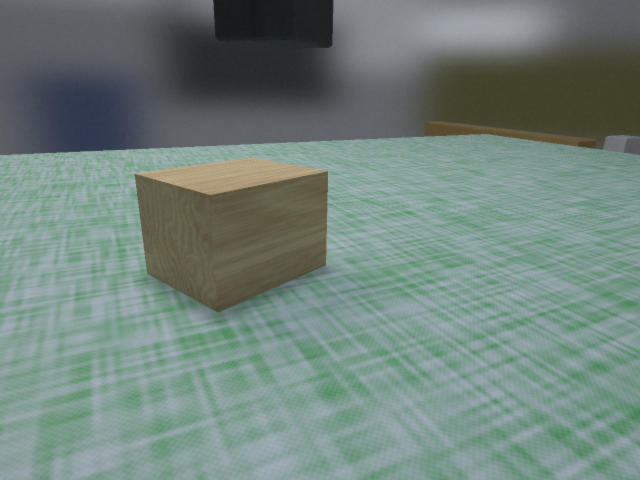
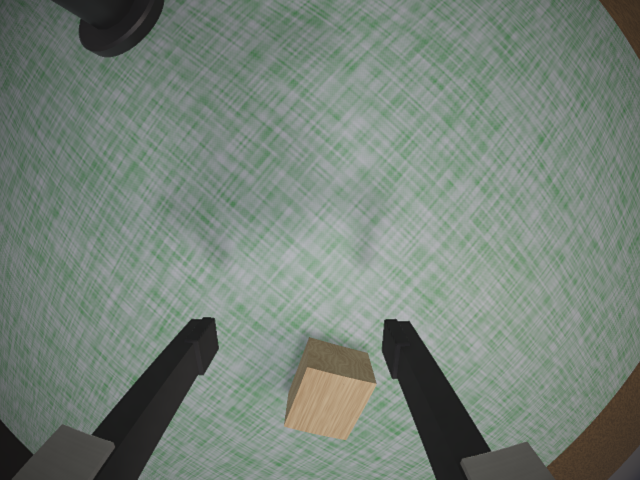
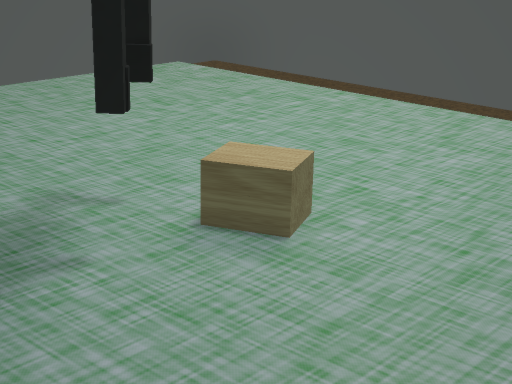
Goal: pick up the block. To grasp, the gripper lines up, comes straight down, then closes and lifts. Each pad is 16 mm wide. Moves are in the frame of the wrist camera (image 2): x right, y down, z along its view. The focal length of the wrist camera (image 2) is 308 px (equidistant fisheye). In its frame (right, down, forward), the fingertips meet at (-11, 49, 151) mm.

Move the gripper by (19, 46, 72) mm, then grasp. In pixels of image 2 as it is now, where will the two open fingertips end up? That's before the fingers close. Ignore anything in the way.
(274, 363) and (385, 362)

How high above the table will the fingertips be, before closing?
25 mm

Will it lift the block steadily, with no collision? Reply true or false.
true
